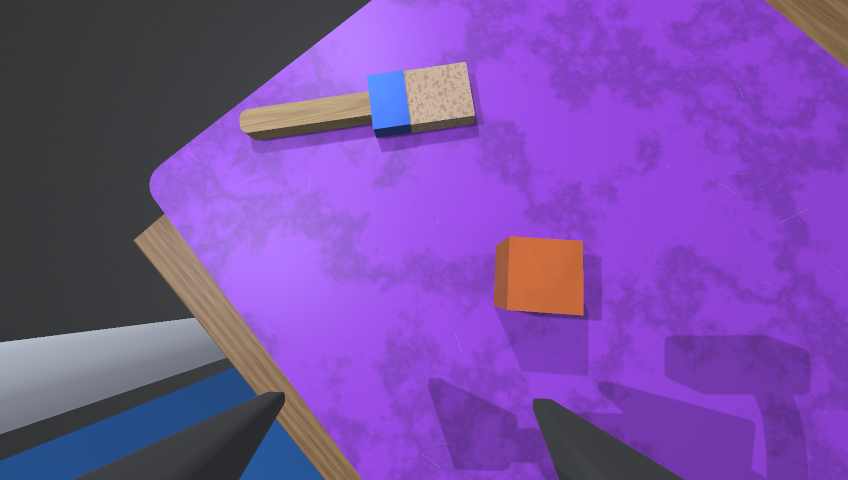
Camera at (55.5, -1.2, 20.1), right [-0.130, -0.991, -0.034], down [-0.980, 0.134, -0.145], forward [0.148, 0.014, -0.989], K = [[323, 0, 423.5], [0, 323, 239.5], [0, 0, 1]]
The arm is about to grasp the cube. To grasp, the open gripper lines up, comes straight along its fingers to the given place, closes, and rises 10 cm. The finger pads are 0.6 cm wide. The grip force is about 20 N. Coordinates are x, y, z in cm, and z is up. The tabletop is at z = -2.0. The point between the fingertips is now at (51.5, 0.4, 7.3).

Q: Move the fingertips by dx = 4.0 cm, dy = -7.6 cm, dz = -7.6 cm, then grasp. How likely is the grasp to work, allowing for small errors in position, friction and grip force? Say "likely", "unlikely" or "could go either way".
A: likely

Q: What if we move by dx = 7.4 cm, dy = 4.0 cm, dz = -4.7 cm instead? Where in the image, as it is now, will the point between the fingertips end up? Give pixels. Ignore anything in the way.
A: (327, 239)

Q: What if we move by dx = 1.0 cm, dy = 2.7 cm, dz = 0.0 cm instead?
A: (333, 381)

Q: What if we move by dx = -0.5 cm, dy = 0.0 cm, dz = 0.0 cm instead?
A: (409, 416)
